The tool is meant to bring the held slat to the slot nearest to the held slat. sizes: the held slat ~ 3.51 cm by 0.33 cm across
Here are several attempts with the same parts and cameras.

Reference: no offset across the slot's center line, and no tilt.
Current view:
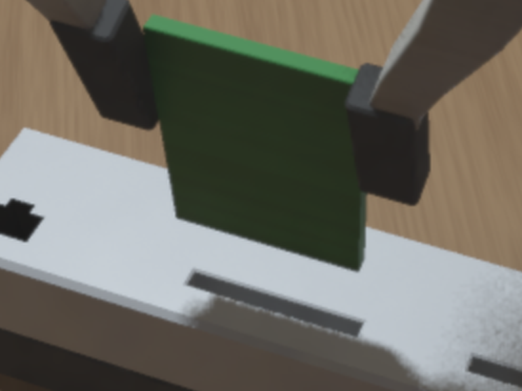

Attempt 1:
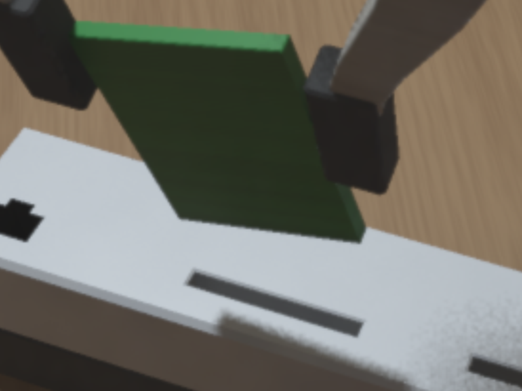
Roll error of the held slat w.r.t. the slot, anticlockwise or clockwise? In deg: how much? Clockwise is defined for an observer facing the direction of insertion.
0 degrees
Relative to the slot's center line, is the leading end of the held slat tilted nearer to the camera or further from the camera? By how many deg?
0 degrees
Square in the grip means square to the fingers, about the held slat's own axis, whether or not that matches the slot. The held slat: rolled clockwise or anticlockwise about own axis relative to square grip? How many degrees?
1 degree anticlockwise
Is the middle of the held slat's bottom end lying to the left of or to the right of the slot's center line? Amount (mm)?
0.4 mm right
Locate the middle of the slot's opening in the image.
(274, 302)
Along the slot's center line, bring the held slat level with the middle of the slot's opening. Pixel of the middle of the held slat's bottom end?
(277, 315)
